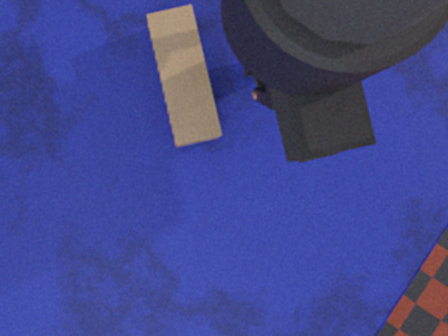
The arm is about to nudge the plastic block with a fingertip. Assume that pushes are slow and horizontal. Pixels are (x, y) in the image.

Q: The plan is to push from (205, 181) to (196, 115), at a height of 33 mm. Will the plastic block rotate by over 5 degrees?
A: No
